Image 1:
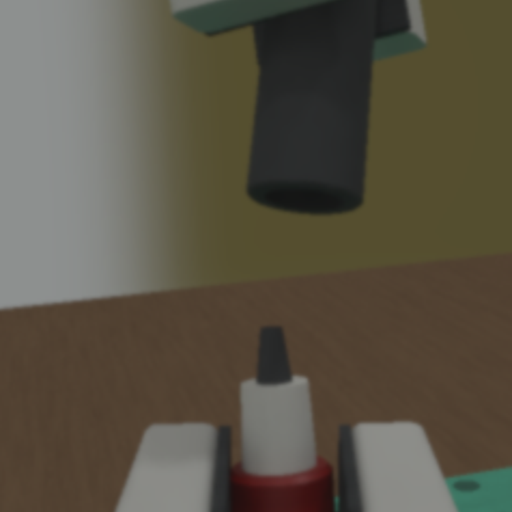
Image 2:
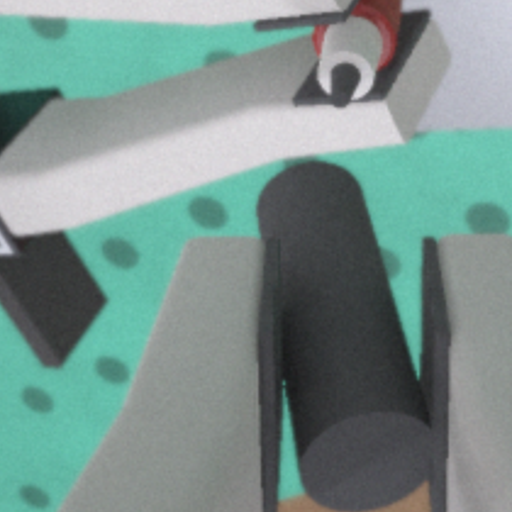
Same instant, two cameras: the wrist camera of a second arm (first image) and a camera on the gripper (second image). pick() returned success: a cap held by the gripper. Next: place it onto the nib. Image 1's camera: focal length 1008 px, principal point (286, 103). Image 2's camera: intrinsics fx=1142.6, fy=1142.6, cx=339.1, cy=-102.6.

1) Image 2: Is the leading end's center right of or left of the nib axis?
left
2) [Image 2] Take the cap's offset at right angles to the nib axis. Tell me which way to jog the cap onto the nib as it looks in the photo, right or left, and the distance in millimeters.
Right, 0.6 millimeters
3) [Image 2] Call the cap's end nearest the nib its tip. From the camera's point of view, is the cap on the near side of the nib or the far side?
The far side.
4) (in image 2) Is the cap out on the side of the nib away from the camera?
Yes
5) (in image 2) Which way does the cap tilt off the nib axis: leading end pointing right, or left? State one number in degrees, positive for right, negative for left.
-17
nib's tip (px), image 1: (271, 327)
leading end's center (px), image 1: (304, 200)
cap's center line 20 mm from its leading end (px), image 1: (320, 19)
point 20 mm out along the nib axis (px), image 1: (259, 133)
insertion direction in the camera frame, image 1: [0.06, 0.99, -0.09]
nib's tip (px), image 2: (339, 100)
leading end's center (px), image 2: (309, 203)
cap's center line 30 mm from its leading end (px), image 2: (362, 432)
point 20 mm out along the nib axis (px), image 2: (315, 207)
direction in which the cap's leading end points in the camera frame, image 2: [-0.17, -0.42, 0.89]
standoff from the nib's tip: 12.8 mm
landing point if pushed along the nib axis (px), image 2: (325, 136)
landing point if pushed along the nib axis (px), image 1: (312, 329)
